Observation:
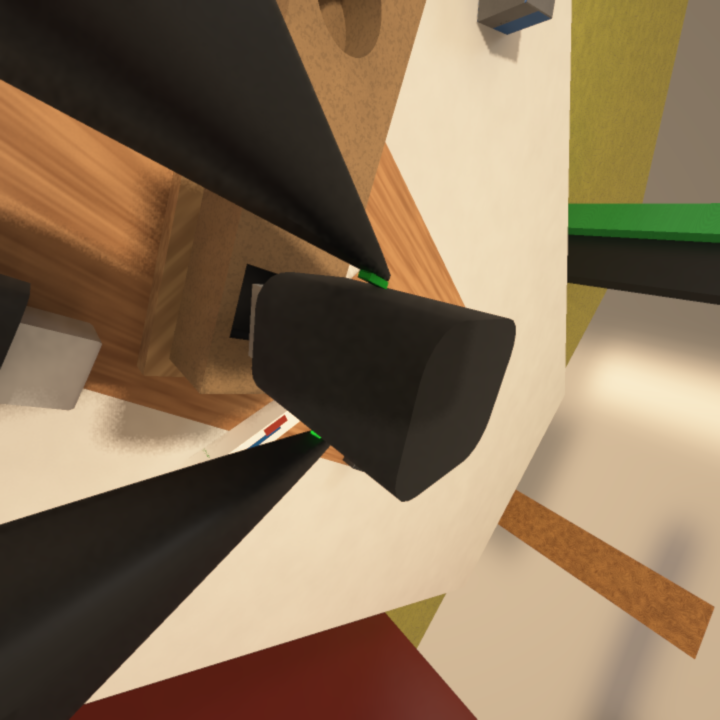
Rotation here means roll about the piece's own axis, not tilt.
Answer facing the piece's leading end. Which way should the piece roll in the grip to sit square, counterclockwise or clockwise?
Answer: counterclockwise
